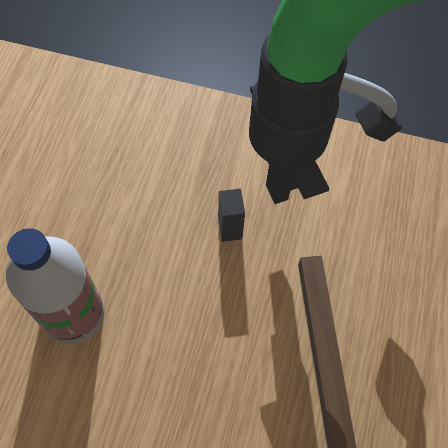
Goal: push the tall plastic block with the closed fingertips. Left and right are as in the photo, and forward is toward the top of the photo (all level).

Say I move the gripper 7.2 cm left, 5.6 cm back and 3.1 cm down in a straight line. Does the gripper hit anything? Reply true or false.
true
